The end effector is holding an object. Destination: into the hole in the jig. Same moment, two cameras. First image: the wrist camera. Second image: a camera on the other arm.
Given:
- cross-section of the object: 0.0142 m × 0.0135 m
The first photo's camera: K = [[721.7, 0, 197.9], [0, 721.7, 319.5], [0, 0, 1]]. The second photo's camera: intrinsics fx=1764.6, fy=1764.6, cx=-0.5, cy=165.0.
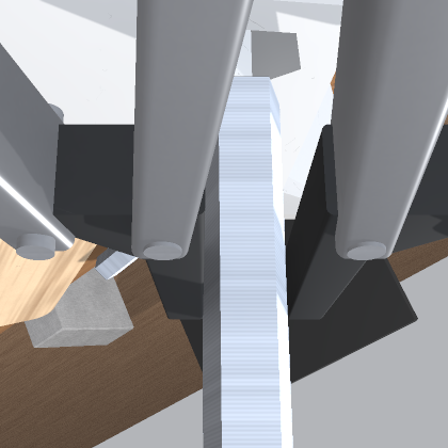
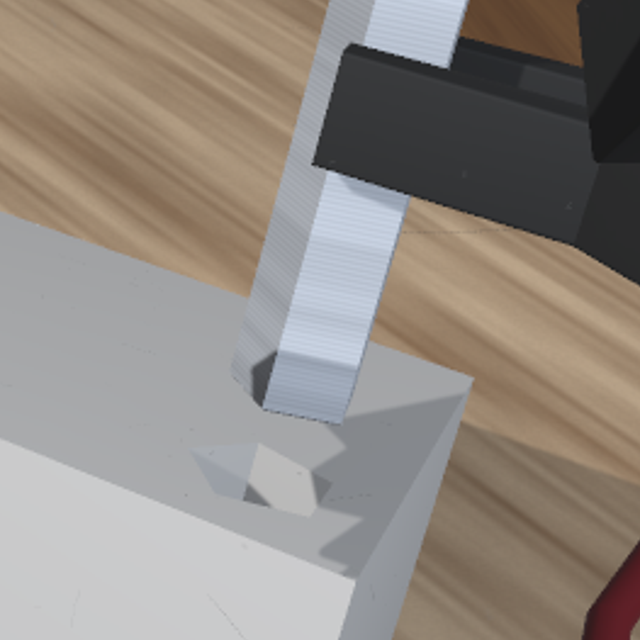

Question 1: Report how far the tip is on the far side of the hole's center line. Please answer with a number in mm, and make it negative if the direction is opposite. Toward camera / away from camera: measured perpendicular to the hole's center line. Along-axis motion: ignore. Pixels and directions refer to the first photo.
-1.0
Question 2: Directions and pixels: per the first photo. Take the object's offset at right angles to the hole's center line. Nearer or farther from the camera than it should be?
nearer
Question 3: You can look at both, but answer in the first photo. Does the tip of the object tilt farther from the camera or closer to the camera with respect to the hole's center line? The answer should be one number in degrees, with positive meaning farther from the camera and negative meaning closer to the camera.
0
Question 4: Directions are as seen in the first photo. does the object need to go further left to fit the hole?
no
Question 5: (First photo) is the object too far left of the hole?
yes
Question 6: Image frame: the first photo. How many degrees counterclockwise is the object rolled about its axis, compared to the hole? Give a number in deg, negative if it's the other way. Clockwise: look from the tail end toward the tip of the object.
6
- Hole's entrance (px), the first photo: (260, 57)
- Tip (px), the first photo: (241, 95)
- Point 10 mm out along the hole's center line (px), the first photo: (261, 103)
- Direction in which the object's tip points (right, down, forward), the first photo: [0.00, -0.95, 0.30]
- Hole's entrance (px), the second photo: (260, 476)
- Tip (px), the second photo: (292, 395)
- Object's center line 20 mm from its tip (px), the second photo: (340, 229)
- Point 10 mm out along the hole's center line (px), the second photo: (283, 395)
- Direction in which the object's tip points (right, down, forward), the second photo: [-0.21, 0.93, 0.29]
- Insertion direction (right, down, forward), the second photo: [-0.21, 0.93, 0.29]
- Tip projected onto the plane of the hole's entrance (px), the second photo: (273, 466)
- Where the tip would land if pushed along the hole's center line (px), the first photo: (240, 54)
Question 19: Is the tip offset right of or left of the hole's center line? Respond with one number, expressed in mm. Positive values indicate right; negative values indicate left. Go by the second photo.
1.0
